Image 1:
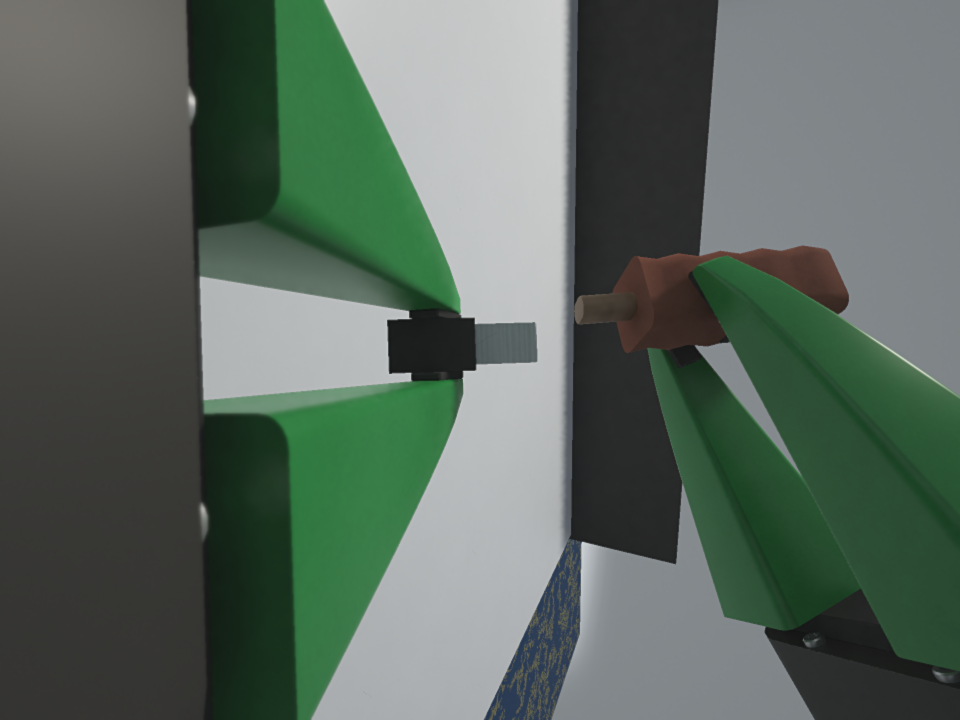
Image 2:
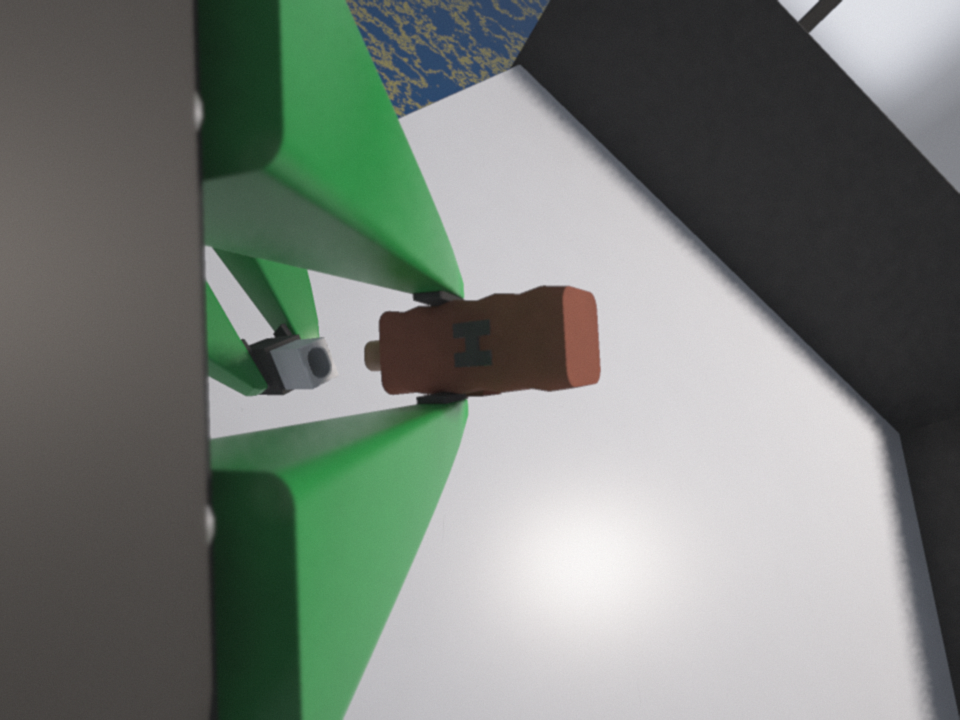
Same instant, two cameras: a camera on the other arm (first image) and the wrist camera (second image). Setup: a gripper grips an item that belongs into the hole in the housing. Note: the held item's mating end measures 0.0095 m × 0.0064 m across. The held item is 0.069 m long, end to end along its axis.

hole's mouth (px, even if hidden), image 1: (532,343)
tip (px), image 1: (578,310)
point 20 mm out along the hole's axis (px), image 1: (604,341)
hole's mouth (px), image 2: (319,362)
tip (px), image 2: (371,356)
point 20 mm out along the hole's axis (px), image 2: (361,360)
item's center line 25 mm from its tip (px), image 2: (434,350)
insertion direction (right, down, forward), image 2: [-0.80, 0.04, 0.60]
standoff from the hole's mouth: 13.8 mm
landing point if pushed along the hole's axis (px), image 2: (343,357)
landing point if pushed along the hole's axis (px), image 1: (529,311)
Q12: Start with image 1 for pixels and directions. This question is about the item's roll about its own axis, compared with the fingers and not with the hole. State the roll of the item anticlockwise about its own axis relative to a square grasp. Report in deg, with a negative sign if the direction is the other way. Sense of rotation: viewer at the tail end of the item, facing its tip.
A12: 0.0
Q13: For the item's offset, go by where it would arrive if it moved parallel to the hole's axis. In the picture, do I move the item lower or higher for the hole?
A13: Move it lower in the picture.
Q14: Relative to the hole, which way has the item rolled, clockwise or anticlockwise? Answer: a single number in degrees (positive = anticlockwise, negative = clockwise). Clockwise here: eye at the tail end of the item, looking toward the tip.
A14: -21.7
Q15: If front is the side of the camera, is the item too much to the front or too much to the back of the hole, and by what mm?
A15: Too much to the back, 2.7 mm.
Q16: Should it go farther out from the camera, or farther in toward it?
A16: Farther in toward the camera, 2.7 mm.
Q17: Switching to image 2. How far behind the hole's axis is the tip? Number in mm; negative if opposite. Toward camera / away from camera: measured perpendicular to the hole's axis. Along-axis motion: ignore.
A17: 9.0
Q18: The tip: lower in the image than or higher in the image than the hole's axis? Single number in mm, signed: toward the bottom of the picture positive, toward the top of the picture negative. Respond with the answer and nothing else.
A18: -1.0
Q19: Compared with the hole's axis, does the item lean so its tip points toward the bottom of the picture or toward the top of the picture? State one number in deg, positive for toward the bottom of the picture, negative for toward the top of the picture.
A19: 1.0
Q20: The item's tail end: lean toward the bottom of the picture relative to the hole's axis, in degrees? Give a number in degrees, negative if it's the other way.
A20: -1.0
